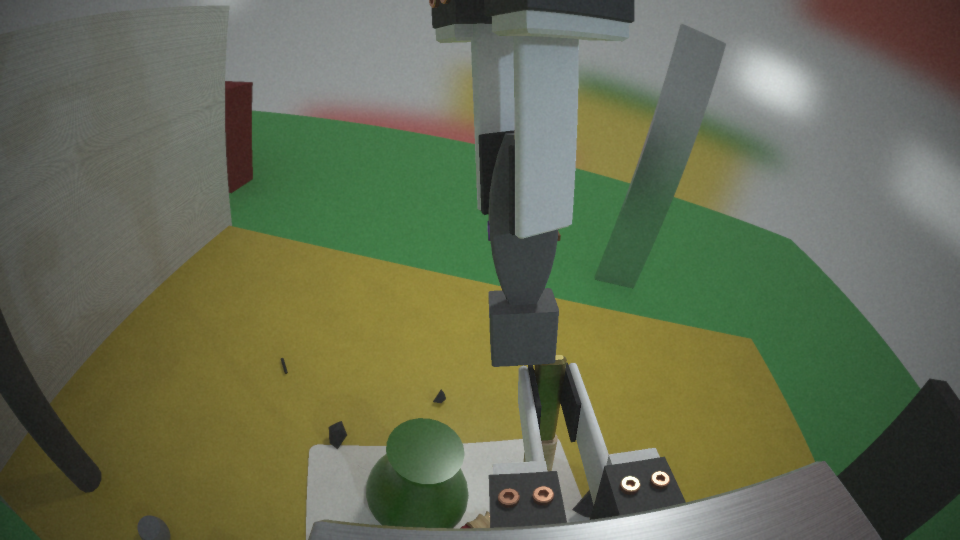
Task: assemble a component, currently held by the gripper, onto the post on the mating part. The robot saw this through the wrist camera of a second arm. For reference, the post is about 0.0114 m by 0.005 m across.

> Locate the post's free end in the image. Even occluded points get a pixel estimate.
(551, 357)

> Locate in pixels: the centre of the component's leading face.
(521, 352)

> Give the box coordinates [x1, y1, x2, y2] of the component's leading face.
[489, 337, 555, 367]

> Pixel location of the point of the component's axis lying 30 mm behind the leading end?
(522, 275)

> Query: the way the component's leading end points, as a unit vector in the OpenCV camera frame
[0.04, 0.90, 0.44]

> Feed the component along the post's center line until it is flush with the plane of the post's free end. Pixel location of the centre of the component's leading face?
(521, 355)

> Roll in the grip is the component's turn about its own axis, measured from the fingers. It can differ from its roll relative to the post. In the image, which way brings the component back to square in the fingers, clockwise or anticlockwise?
anticlockwise

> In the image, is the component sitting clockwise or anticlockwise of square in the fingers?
clockwise

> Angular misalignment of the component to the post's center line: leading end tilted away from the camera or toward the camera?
Toward

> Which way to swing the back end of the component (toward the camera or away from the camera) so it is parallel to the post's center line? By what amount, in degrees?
Toward, 4.4°

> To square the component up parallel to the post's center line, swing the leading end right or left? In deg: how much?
Left, 1.1°

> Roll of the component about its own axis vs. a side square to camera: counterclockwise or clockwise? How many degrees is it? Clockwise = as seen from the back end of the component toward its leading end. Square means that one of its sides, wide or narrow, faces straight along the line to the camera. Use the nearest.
Counterclockwise, 6.7°

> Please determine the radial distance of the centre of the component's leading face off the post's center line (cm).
1.0 cm
